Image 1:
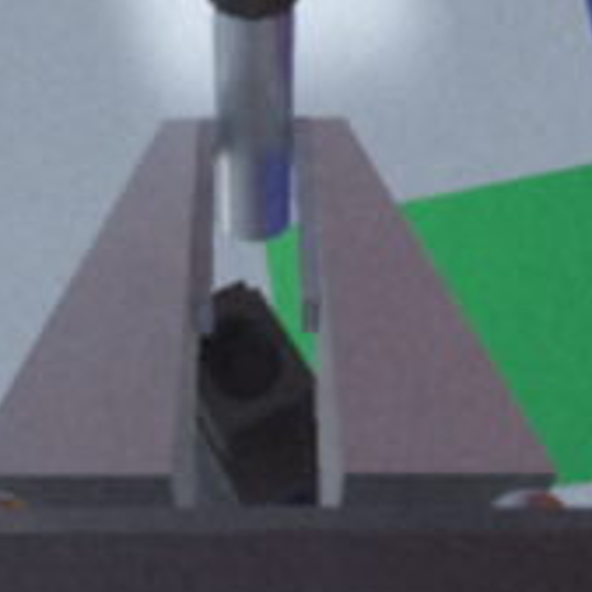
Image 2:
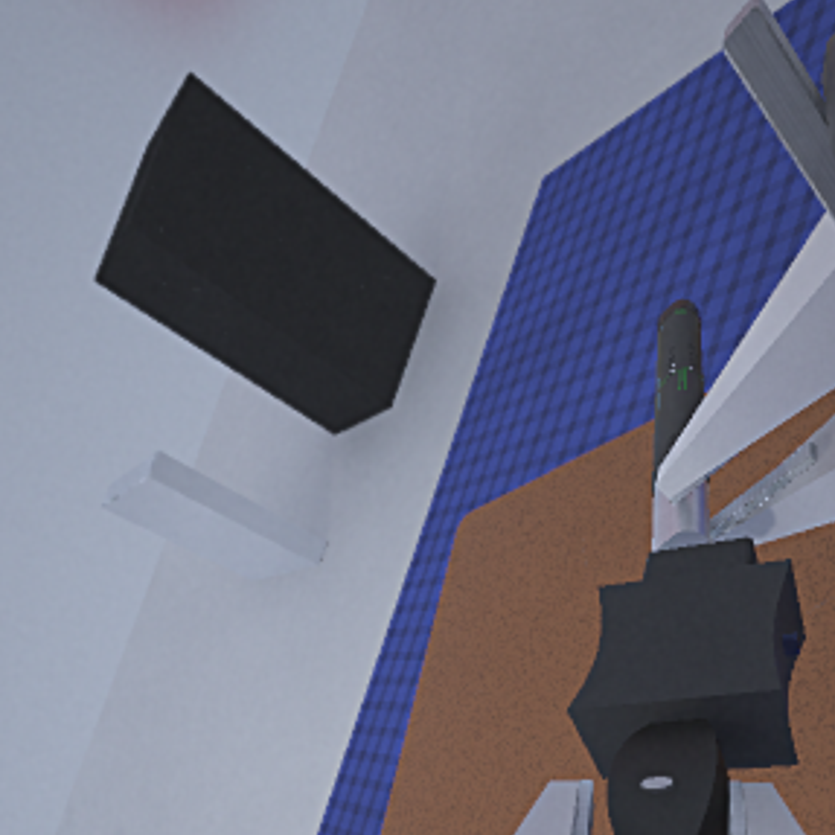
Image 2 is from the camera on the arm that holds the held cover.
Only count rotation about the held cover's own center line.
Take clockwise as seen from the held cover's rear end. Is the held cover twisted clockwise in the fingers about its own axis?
No
